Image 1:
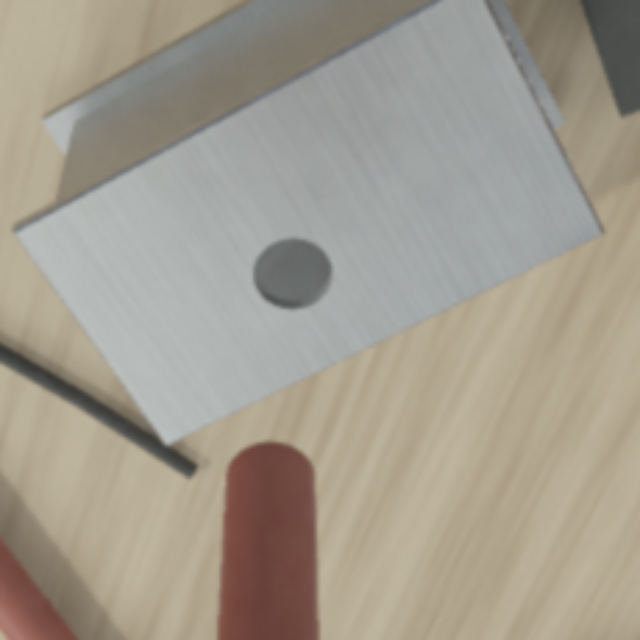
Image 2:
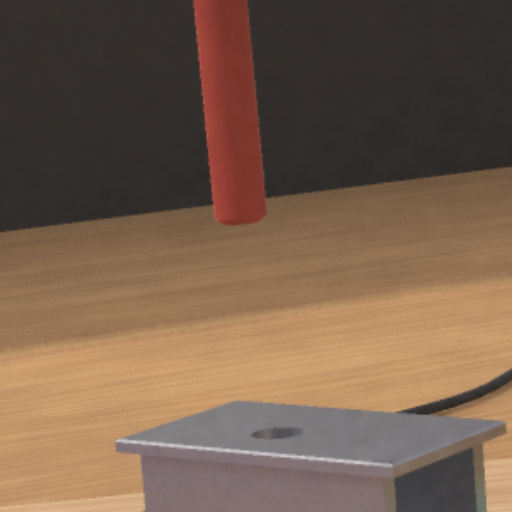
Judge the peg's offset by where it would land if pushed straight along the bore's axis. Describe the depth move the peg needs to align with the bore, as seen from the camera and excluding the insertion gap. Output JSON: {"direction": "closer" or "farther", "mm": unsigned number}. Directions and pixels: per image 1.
{"direction": "closer", "mm": 2}
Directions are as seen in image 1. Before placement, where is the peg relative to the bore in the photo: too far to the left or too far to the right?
It's too far to the left.
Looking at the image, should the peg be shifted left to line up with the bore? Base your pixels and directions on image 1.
No
